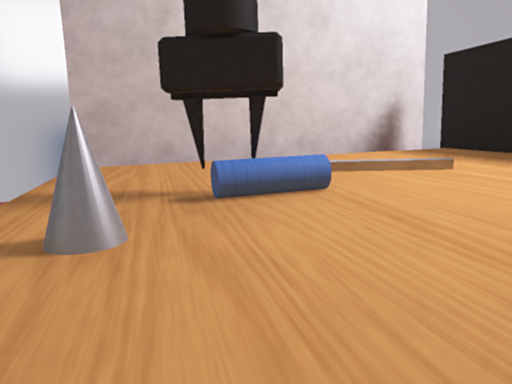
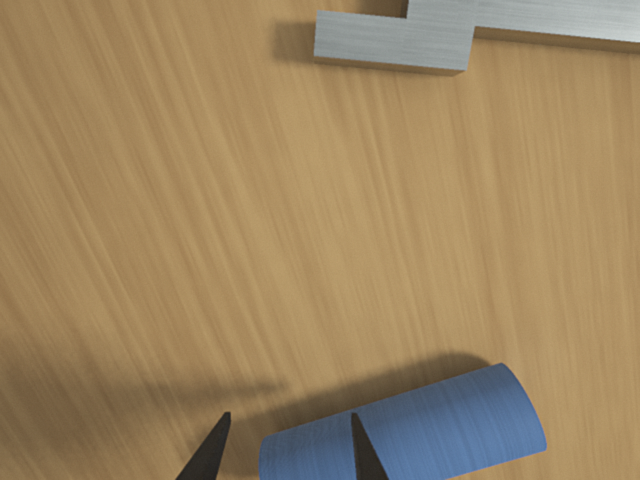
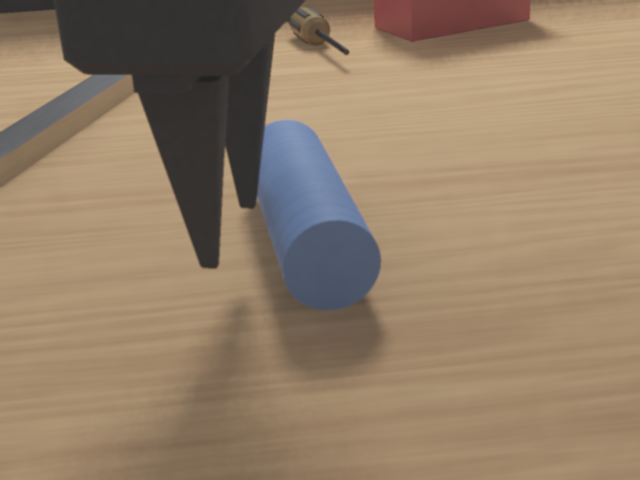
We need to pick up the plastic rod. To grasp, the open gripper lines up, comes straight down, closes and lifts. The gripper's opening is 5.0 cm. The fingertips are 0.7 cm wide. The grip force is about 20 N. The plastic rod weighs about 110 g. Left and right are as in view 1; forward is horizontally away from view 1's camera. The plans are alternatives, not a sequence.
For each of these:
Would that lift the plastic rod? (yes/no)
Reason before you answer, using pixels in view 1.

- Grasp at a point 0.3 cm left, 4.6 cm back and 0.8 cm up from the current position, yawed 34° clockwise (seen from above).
Open fingertips: (201, 164) and (241, 166)
Their height above the table: 3.2 cm
Way in: clear.
The fingers overlap it by 0.4 cm from their tips.
They meet a corner or a slope.
That's too steep for friction to hold.
Answer: no

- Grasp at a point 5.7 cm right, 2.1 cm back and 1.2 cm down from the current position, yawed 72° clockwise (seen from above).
Open fingertips: (276, 177) and (292, 183)
Their height above the table: 1.3 cm
Way in: clear.
The fingers overlap it by 2.3 cm from their tips.
Width at the pads: 3.6 cm
Once gripped, the pads press on it head-on.
Weight: about 110 g
Center of mass: (271, 175), 1.2 cm horizontally from the middle of where it's gripped
The pads can hold that.
Answer: yes

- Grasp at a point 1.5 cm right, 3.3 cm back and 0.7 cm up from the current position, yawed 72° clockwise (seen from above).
Open fingertips: (235, 162) and (246, 166)
Their height above the table: 3.1 cm
Way in: clear.
The fingers overlap it by 0.5 cm from their tips.
They meet a corner or a slope.
That's too steep for friction to hold.
Answer: no

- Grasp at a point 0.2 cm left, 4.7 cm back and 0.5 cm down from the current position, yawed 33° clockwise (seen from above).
Open fingertips: (203, 177) and (244, 180)
Their height above the table: 2.0 cm
Way in: clear.
The fingers overlap it by 1.6 cm from their tips.
They meet a corner or a slope.
That's too steep for friction to hold.
Answer: no

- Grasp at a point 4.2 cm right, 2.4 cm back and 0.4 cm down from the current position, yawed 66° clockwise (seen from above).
Open fingertips: (259, 170) and (278, 175)
Their height above the table: 2.1 cm
Way in: clear.
The fingers overlap it by 1.6 cm from their tips.
Width at the pads: 3.5 cm
Once gripped, the pads press on it about 5° from head-on.
Weight: about 110 g
Center of mass: (271, 175), 0.3 cm horizontally from the middle of where it's gripped
The pads can hold that.
Answer: yes
